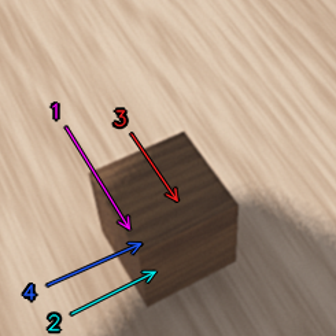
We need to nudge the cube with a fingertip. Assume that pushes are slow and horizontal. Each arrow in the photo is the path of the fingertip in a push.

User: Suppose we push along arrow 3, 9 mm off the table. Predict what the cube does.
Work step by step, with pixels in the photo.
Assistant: The push goes from [131, 133] to [176, 200].
In the photo, it goes mostly down.
The center of mass is at [165, 219]. Projected to the push's height, it's at [167, 234].
The push's line passes right of the center of mass.
Pushing down, right of the center of mass, turns it clockwise.
Answer: It slides, and turns clockwise by about 20° (seen from above).
